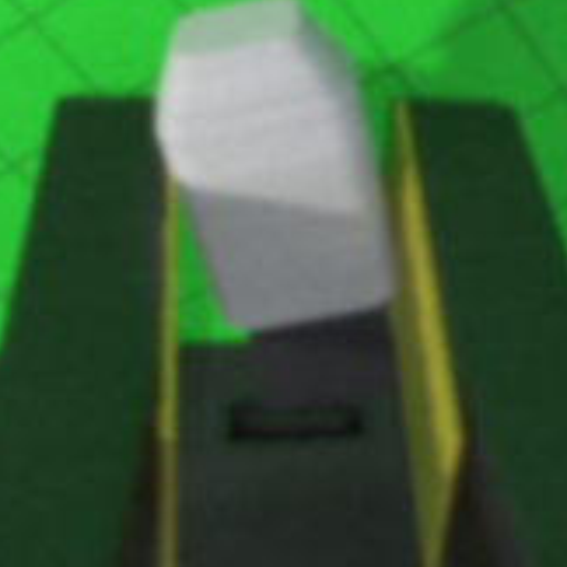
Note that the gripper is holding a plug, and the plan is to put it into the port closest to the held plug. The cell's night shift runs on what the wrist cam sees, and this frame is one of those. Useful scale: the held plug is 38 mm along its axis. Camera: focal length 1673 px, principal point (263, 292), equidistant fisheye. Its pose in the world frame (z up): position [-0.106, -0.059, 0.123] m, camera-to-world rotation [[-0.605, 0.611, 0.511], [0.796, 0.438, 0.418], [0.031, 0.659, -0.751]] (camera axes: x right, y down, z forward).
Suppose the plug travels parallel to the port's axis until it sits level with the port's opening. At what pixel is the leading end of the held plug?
(339, 455)
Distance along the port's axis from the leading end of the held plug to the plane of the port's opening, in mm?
9 mm
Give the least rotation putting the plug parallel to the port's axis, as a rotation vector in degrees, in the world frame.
[1, -1, -10]
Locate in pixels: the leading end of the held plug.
(337, 382)
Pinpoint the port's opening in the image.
(295, 419)
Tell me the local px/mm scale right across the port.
10.7
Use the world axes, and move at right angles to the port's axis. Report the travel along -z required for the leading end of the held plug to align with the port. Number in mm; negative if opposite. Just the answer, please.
5
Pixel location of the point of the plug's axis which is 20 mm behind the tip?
(289, 211)
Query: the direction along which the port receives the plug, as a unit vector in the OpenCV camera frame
[0.05, 0.75, 0.66]
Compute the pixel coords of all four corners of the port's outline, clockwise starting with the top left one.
(226, 402), (361, 395), (365, 435), (227, 443)
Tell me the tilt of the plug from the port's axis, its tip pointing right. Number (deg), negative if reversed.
10
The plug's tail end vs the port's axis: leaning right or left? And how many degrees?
left, 10°
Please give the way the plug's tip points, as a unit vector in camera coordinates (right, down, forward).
[0.22, 0.72, 0.66]
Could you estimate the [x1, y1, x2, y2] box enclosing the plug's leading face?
[270, 351, 407, 413]
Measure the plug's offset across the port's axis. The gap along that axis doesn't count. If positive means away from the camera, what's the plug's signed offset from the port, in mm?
-5 mm
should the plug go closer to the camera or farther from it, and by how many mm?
farther from the camera, 5 mm
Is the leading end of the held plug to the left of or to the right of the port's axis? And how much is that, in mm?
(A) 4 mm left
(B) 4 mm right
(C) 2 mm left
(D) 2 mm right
B
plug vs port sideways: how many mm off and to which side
4 mm, right
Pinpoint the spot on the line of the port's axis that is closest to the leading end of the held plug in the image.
(291, 346)
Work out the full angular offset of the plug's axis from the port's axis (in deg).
10°
